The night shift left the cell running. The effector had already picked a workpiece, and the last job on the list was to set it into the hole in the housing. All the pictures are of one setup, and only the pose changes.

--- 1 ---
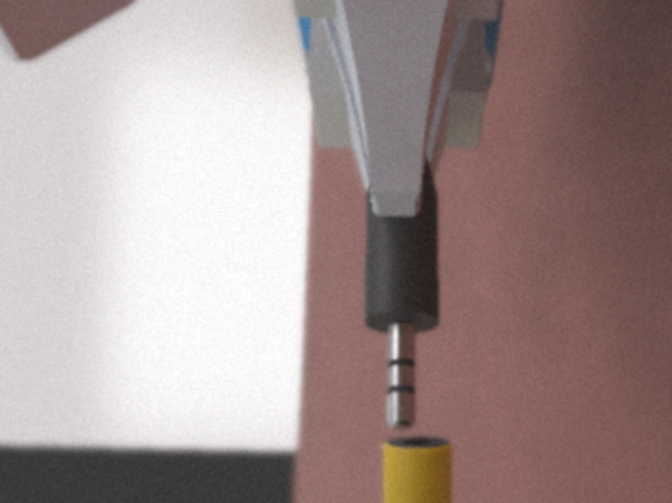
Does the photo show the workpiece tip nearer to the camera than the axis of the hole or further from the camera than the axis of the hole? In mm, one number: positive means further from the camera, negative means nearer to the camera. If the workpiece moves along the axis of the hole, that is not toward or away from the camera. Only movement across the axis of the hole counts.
4.3
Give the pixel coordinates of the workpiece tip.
(401, 427)
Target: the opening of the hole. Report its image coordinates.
(417, 442)

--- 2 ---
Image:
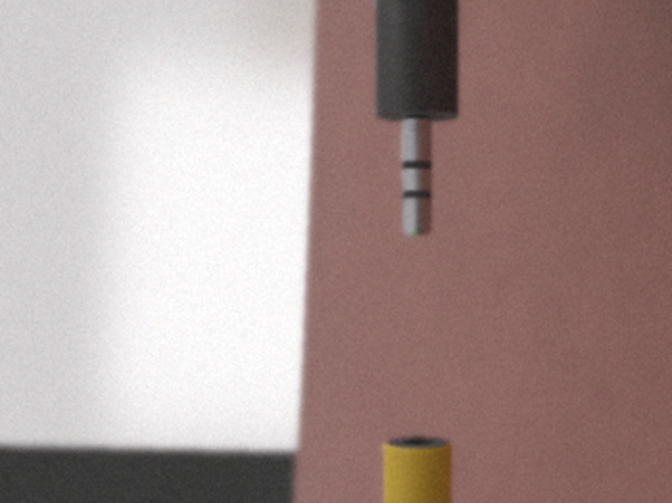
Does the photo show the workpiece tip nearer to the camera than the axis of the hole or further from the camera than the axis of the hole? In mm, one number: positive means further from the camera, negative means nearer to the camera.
0.0
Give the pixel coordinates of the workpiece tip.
(417, 235)
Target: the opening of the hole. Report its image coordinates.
(417, 442)
